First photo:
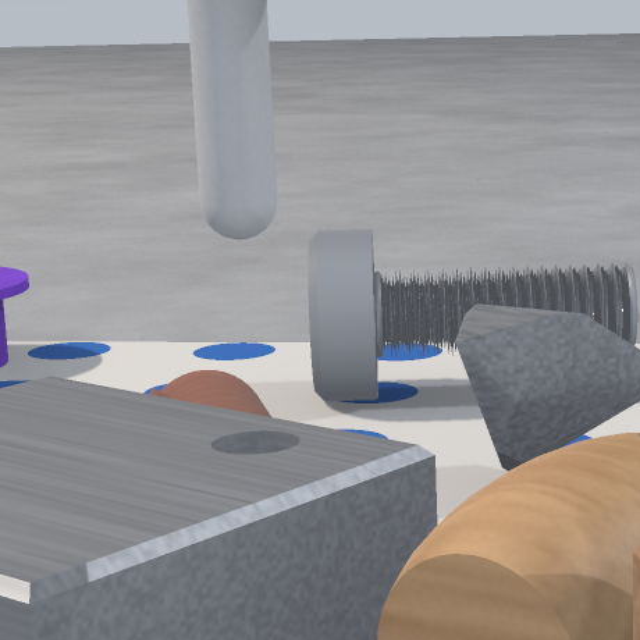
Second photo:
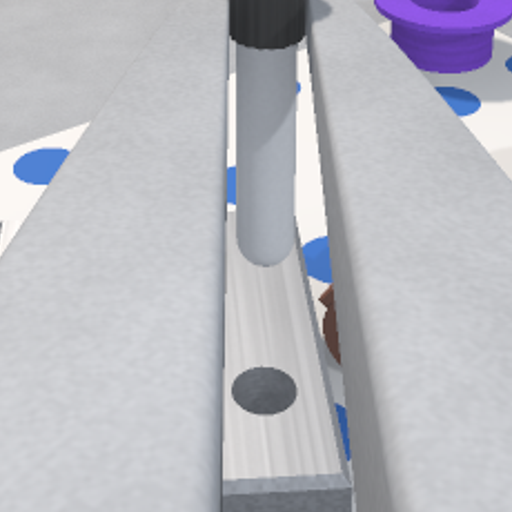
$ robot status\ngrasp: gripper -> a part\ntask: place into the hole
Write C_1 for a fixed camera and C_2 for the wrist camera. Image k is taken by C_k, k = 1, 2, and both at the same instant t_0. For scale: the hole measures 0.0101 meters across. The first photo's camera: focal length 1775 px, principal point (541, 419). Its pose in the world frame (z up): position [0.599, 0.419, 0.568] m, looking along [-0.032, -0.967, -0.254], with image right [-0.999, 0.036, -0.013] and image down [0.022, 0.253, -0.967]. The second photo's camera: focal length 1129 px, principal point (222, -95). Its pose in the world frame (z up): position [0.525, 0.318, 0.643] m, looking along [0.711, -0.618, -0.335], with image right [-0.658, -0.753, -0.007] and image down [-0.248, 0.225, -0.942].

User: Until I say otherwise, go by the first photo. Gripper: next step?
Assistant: It's lined up and straight, so push it straight in.
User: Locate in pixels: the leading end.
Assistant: (240, 238)
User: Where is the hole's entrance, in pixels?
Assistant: (255, 442)
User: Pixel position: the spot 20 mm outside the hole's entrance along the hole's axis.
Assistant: (245, 269)
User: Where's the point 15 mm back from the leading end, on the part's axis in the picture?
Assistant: (232, 101)
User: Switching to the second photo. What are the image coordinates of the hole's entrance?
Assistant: (264, 390)
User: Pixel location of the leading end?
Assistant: (265, 260)
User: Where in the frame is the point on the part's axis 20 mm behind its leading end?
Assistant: (266, 141)
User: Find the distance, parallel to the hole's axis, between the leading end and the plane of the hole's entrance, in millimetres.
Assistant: 23 mm
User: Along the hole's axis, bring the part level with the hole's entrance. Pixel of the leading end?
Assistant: (264, 387)
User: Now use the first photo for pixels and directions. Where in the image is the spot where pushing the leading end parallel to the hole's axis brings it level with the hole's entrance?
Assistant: (252, 441)
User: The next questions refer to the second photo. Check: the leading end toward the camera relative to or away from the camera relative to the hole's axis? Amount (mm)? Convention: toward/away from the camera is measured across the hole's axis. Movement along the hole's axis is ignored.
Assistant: away, 1 mm
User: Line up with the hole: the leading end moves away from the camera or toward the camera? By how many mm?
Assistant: toward, 1 mm
